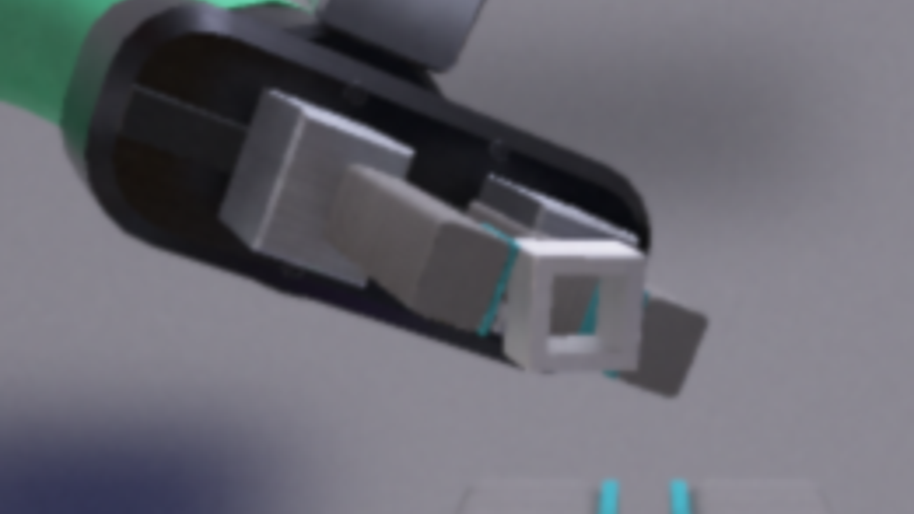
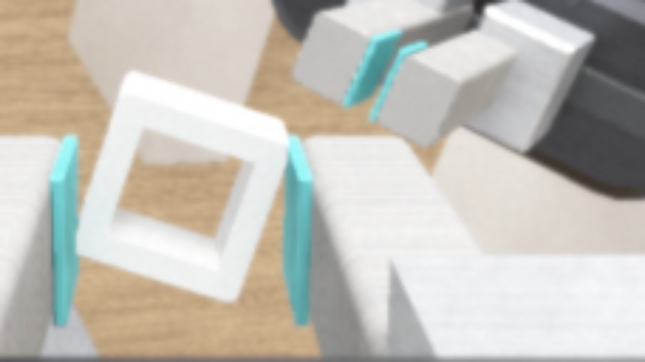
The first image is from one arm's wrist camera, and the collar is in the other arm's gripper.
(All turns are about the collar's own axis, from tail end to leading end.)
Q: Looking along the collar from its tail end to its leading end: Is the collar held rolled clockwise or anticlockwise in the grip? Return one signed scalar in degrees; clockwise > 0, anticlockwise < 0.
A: 19

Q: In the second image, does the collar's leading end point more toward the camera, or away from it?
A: Away

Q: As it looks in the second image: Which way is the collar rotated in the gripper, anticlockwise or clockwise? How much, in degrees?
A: Clockwise, 19°
